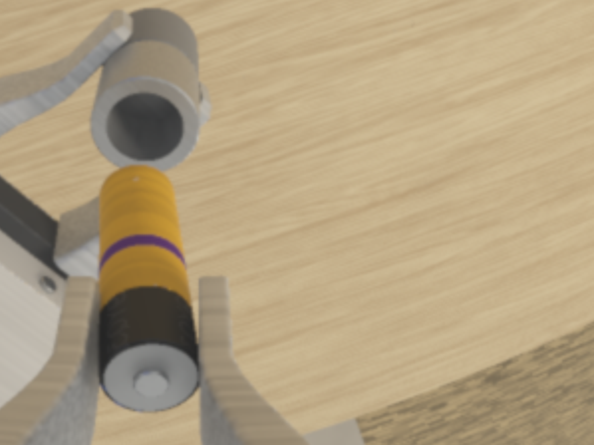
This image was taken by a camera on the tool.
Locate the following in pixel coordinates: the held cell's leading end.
[136, 196]

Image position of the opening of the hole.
[144, 127]

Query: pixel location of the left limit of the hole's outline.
[105, 123]

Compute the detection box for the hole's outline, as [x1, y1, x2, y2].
[106, 92, 183, 161]

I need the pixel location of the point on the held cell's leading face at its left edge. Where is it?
[99, 194]

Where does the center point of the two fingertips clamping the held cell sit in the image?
[149, 309]

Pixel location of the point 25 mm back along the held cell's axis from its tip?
[142, 274]

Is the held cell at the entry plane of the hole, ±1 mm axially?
no

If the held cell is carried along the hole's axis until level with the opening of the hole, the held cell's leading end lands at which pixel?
[141, 149]

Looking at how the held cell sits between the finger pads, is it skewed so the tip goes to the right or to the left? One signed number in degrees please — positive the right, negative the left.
-5.4

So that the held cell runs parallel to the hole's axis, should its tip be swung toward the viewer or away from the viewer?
toward

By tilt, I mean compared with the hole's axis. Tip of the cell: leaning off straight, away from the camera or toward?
Away

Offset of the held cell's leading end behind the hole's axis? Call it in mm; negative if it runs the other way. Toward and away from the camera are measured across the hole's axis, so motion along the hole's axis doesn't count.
5.2

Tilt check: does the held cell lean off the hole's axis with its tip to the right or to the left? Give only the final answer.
left

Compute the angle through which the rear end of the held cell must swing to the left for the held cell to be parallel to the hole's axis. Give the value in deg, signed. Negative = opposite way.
5.1
